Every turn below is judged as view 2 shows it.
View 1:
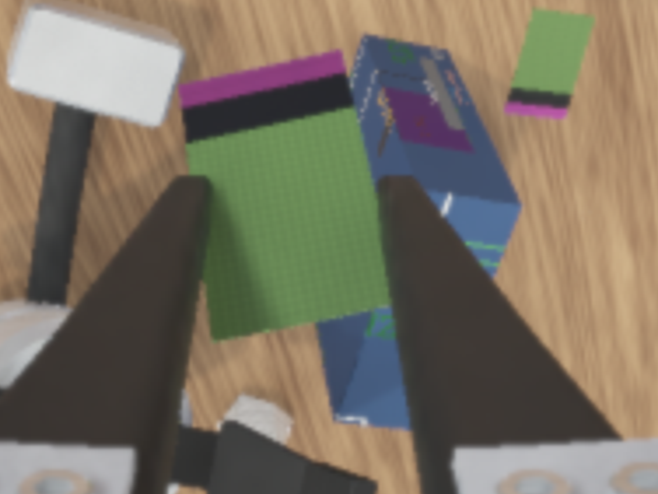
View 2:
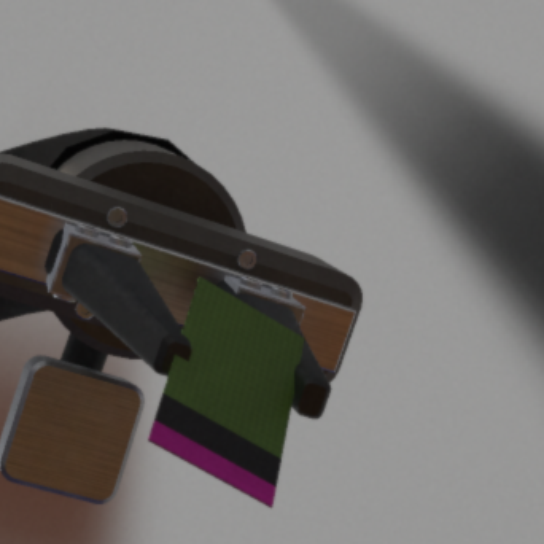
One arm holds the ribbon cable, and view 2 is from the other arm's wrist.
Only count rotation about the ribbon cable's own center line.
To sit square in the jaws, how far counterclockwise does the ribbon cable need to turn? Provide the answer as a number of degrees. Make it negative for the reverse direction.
9
